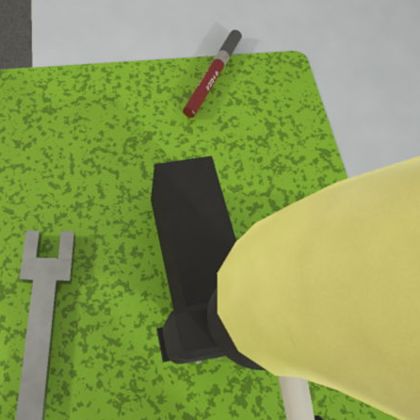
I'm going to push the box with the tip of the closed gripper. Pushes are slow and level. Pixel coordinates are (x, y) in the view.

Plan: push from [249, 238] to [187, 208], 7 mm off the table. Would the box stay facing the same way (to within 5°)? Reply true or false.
false

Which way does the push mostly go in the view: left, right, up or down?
left
